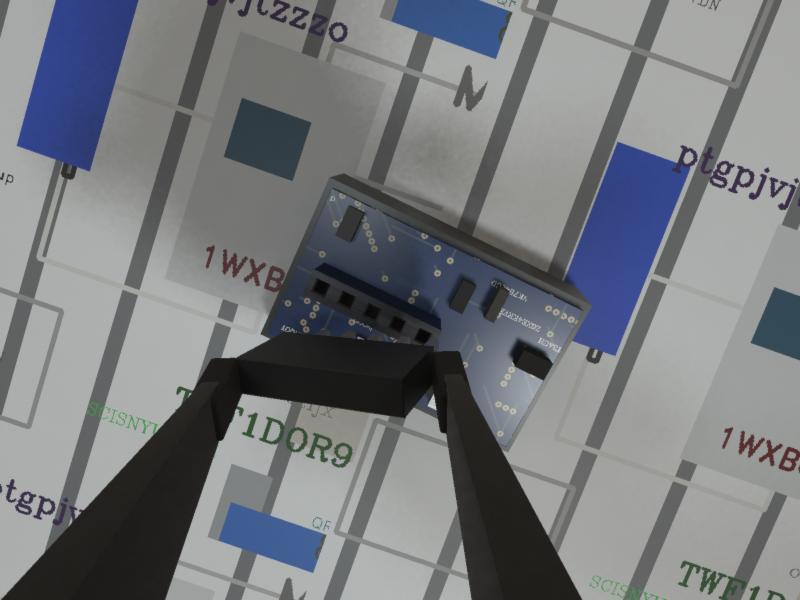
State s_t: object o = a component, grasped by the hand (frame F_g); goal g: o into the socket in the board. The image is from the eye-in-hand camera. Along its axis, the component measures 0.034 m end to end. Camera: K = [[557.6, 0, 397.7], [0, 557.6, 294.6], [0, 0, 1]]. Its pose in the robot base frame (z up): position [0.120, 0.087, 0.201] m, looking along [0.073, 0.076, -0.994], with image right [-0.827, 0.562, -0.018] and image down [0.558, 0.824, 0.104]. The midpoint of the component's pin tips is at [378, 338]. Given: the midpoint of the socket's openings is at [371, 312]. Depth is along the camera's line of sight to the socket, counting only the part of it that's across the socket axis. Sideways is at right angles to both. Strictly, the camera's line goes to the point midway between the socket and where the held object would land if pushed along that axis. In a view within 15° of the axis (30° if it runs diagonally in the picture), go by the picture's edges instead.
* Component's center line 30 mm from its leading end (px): [324, 379]
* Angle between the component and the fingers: 25 degrees
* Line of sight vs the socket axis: 14 degrees
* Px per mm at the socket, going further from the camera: 3.4
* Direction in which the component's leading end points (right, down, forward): [0.37, -0.24, 0.90]
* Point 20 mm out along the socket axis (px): [363, 330]
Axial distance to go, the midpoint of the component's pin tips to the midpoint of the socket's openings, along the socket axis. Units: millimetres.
Can't tell exactly from nearly end-on: roughly 0 to 11 mm. A side view would settle it.
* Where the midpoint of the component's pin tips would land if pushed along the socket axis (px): [380, 332]
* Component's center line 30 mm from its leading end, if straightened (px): [365, 375]
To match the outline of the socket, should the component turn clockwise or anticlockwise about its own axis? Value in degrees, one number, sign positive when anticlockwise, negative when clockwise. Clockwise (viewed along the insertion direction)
-27
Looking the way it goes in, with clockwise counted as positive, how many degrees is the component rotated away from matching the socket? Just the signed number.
-27
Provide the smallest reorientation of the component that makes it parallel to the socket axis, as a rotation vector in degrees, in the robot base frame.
[-7, -17, 1]
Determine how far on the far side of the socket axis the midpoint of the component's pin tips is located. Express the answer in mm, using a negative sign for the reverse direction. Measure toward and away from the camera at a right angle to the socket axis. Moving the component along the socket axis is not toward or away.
4.3
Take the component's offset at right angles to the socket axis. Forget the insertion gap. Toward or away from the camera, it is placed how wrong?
Too far away from the camera
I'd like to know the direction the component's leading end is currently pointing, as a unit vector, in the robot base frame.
[-0.37, 0.08, -0.93]
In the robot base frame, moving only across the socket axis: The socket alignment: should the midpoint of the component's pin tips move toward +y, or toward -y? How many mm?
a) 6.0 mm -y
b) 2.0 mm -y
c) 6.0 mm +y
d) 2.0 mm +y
a
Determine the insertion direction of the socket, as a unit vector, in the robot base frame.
[-0.09, -0.05, -0.99]
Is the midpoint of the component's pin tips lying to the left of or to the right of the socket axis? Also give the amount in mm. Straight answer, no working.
Right, 4.4 mm
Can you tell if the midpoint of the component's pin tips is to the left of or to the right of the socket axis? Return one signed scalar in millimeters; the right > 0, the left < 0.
4.4
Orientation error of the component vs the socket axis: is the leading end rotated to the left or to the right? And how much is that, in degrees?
Right, 15 degrees
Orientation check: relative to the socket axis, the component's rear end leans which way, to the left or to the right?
Left
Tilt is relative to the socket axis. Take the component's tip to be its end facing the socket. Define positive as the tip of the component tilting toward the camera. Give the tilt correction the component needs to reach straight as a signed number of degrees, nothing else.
-10
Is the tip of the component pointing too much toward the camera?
Yes
